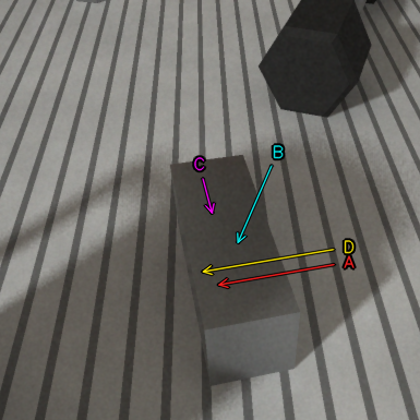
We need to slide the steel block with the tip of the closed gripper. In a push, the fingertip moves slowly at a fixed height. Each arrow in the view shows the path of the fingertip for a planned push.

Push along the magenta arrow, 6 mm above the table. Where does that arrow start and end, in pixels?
From [202, 178] to [212, 212]

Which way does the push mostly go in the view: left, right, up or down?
down

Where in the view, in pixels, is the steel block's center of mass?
[228, 260]

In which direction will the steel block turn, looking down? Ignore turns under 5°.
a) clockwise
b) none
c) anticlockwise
b
